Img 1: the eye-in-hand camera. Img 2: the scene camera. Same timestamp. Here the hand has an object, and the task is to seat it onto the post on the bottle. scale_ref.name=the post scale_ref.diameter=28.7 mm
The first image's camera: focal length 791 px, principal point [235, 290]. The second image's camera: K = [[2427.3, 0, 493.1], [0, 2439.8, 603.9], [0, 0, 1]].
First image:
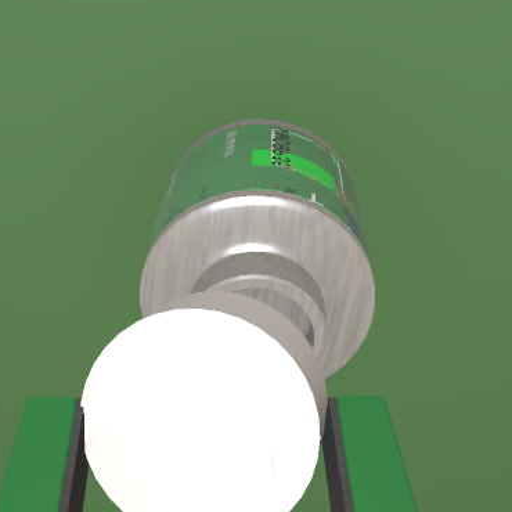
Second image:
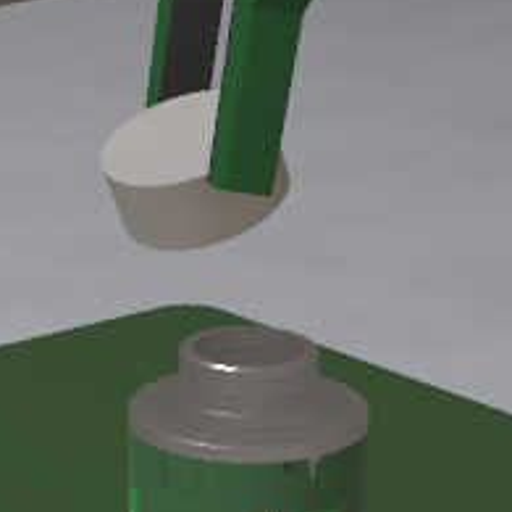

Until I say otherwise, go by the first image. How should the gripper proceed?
Tilt the object's rear end 9° right and 21° away from the camera, pivoting on its leading end. Move the object 5.7 mm right and 10.6 mm away from the camera. Then push it straight on.
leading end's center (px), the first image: [218, 398]
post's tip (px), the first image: [255, 338]
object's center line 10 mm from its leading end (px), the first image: [204, 418]
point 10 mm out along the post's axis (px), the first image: [253, 368]
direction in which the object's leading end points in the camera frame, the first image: [0.18, -0.16, 0.97]
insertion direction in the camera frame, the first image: [0.05, -0.51, 0.86]
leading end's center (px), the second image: [207, 201]
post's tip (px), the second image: [249, 346]
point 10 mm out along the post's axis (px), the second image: [249, 299]
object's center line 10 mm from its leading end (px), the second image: [192, 158]
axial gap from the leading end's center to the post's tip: 32.6 mm
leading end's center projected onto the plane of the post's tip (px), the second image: [207, 359]
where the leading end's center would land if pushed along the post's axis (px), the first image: [229, 291]
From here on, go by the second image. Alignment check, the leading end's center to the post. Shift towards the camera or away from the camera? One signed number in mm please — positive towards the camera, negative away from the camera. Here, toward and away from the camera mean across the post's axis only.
-8.5
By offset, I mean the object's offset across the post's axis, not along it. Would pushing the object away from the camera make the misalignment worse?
No
